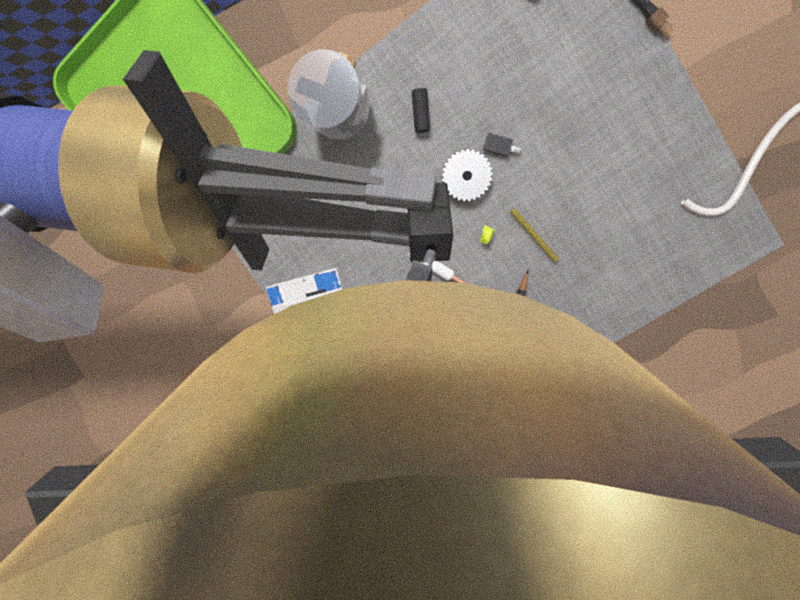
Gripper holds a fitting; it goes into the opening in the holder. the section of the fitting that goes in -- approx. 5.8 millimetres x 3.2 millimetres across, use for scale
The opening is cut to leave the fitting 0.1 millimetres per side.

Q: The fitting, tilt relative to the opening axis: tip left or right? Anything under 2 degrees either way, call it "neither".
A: Right
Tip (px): (431, 254)
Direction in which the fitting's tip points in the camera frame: [0.37, -0.82, 0.43]
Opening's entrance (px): (430, 248)
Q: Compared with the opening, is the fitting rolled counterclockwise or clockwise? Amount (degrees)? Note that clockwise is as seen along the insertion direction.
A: 0.0 degrees
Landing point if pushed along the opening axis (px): (431, 251)
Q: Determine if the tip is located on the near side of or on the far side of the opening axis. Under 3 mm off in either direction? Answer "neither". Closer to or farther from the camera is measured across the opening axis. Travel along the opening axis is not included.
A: neither
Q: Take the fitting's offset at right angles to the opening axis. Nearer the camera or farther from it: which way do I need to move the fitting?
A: Nearer the camera.
